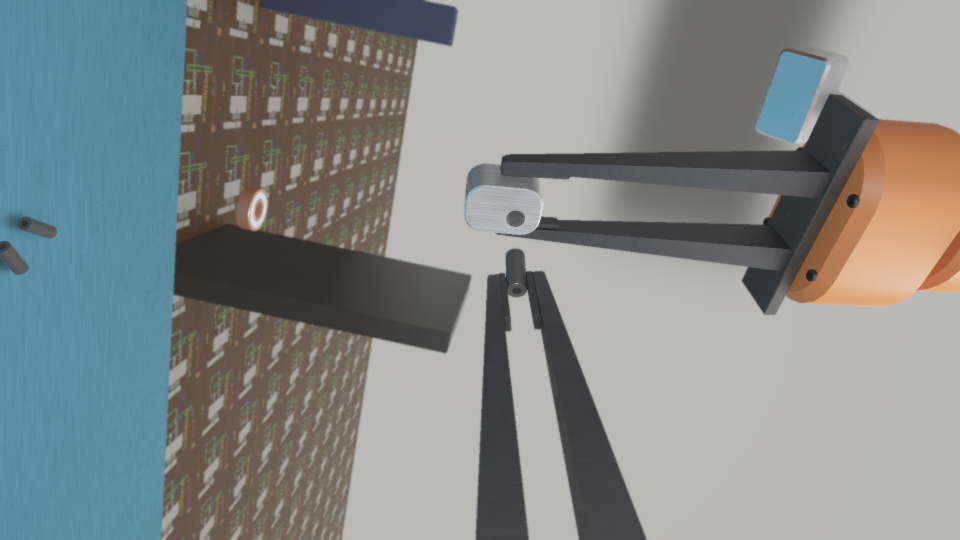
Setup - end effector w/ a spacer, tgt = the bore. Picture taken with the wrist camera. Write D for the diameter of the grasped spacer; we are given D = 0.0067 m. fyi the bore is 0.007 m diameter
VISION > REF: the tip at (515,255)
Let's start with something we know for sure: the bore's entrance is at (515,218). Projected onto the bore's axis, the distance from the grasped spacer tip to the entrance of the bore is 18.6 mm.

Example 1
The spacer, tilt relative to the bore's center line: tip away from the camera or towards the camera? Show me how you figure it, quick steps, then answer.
Tip at (515,255)
10 mm back along its center line: (516,276)
If it were straight, that would be at (516,273)
The difference has a component of 3.0 px away from the camera
At about 2.4 px/mm, that's 3.0 / 2.4 = 1.2 mm
Its back end leans asin(1.2 / 10) = 7° that way, so its tip points towards the camera
Answer: Towards

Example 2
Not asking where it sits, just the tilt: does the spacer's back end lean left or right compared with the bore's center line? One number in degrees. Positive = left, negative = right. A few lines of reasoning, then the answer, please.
Tip at (515,255)
10 mm back along its center line: (516,276)
If it were straight, that would be at (516,273)
The difference has a component of 0.4 px left
At about 3.03 px/mm, that's 0.4 / 3.03 = 0.1 mm
Its back end leans asin(0.1 / 10) = 1° that way, so its tip points right
Answer: +1

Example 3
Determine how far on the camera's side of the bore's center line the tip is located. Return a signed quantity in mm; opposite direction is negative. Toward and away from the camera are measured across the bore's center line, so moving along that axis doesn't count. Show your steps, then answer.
Tip at (515,255), bore at (515,218)
Gap along the axis ≈ 18.6 mm
Pushed straight in, it lands at (513,226)
Its miss has a component of 7.2 px away from the camera
Scale that way ≈ 2.31 px/mm
Offset = 7.2 / 2.31 = 3.1 mm
Answer: -3.1

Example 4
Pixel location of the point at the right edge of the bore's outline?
(525,218)

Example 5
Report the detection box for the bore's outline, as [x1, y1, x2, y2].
[506, 210, 525, 226]

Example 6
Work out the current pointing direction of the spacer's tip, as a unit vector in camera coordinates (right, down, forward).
[0.01, -0.70, 0.72]
